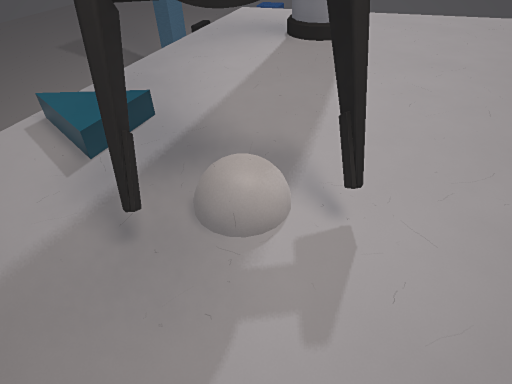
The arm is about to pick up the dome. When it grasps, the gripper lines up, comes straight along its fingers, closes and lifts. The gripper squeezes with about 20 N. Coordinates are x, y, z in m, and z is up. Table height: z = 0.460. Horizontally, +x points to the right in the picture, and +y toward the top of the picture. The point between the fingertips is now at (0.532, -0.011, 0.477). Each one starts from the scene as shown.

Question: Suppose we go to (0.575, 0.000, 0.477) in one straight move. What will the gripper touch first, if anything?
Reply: The dome

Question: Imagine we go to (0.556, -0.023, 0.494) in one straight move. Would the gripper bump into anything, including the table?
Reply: No.

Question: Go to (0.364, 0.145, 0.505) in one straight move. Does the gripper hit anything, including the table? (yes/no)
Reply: no
